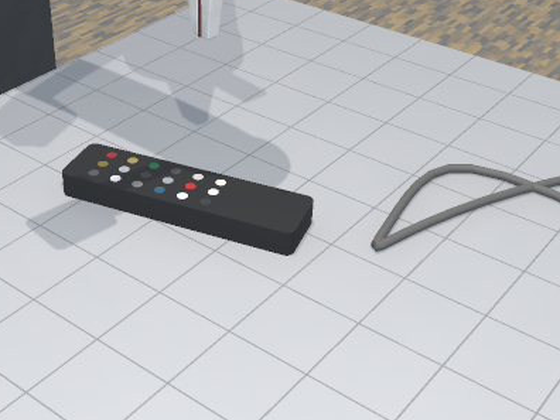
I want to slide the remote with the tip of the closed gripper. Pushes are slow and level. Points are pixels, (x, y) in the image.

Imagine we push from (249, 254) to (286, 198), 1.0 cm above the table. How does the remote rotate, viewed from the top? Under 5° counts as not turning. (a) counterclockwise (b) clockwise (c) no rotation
a
